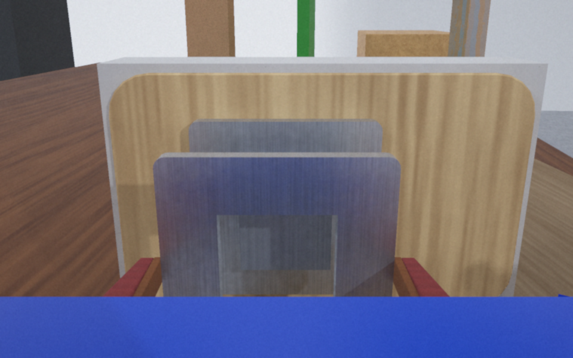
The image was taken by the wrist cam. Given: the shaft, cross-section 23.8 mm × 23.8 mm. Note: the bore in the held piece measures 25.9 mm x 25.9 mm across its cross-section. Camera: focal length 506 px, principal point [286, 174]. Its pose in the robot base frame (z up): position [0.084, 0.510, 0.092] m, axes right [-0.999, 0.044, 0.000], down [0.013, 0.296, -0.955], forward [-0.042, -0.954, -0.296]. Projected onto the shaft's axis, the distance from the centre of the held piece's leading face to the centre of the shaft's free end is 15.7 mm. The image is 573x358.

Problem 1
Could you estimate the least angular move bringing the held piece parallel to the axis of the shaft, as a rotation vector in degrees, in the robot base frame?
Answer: [0, 0, 0]

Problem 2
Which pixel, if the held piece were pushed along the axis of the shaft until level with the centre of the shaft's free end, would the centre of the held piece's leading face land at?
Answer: [278, 233]

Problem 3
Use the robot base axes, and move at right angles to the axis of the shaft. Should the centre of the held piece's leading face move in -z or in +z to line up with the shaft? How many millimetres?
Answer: +z, 1.3 mm

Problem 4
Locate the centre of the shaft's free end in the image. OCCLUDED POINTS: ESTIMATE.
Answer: [285, 228]

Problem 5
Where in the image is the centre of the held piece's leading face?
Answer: [277, 260]

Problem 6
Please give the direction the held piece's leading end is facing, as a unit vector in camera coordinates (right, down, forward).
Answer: [0.00, -0.30, 0.95]

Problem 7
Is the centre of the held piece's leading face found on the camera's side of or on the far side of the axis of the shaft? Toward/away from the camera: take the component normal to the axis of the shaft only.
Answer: Far side

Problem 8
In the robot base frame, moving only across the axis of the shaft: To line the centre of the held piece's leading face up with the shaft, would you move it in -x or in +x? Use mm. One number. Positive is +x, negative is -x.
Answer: -1.7
